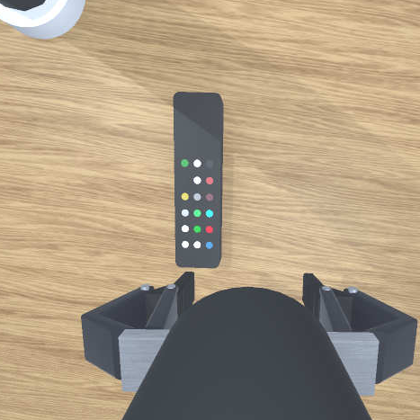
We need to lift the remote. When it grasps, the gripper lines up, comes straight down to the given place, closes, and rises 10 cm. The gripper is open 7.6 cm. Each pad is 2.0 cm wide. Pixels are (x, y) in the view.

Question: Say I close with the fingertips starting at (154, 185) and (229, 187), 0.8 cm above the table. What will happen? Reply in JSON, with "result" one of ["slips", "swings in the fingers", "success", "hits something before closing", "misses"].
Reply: {"result": "success"}
